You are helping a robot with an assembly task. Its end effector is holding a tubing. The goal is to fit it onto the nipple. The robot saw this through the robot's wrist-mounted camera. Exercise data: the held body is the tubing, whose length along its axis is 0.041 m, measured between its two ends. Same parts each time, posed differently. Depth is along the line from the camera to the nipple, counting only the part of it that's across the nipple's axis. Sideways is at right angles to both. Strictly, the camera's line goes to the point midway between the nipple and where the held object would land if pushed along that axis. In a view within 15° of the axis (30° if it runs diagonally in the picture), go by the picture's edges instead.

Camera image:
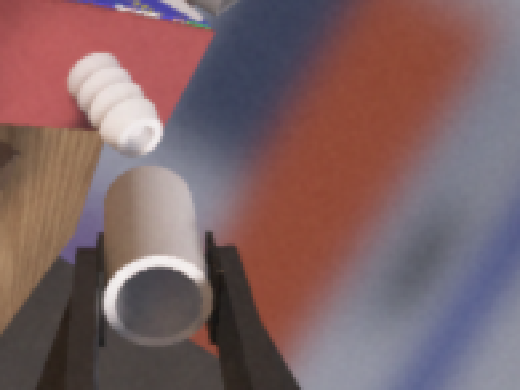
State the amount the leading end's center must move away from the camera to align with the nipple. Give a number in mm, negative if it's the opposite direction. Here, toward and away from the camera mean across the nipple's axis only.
5.7
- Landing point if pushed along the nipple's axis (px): [105, 145]
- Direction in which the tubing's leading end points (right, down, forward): [-0.02, -0.51, 0.86]
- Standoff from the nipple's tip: 23.3 mm

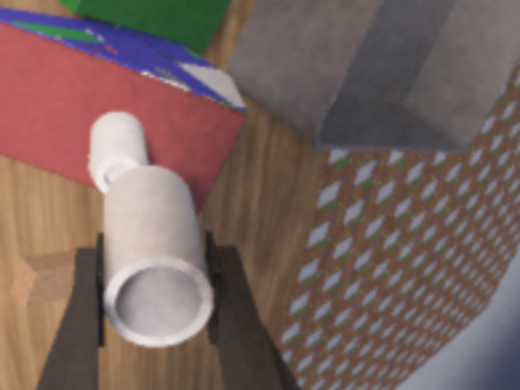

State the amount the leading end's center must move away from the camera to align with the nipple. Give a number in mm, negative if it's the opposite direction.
5.7
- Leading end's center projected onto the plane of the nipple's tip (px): [142, 156]
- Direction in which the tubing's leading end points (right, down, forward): [-0.02, -0.51, 0.86]
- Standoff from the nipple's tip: 28.4 mm

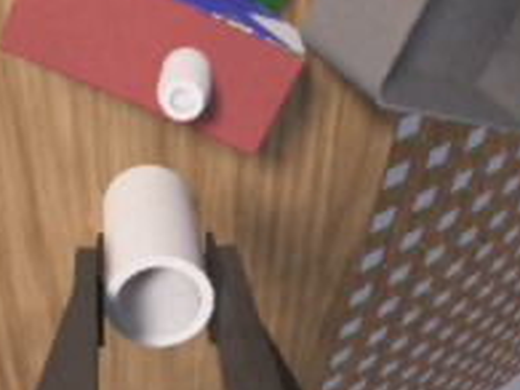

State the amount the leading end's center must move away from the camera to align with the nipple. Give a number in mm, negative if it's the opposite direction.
-4.4
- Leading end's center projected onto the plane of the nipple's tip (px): [167, 110]
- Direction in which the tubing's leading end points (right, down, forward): [-0.02, -0.51, 0.86]
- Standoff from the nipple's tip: 62.6 mm

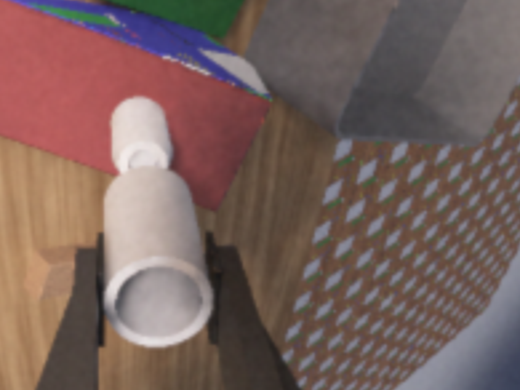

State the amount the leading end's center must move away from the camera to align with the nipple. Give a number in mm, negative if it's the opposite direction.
0.0
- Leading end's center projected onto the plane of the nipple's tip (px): [143, 163]
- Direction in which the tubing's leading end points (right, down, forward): [-0.02, -0.51, 0.86]
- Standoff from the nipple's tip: 23.9 mm

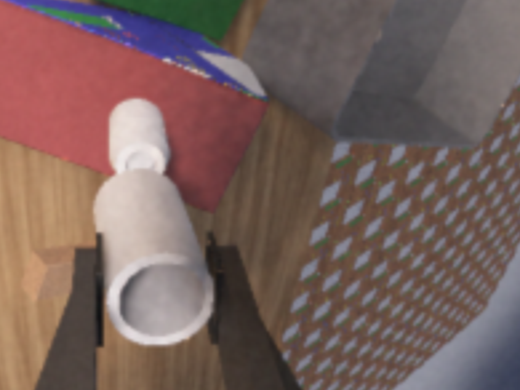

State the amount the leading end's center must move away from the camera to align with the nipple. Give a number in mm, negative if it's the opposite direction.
0.0
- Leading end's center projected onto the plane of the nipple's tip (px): [133, 165]
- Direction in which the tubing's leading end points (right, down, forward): [-0.09, -0.48, 0.87]
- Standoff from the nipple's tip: 24.5 mm

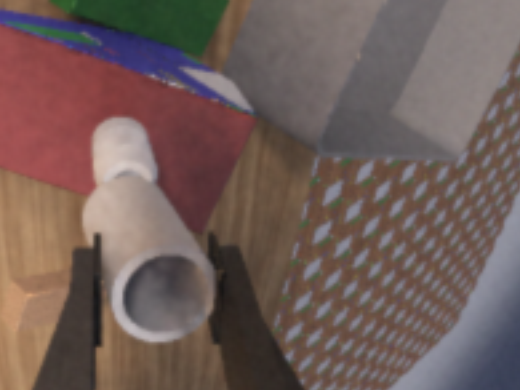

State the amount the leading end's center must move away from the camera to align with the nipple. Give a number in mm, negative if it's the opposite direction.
-2.1
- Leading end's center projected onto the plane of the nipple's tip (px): [121, 193]
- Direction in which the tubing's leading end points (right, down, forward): [-0.18, -0.40, 0.90]
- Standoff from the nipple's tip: 13.7 mm
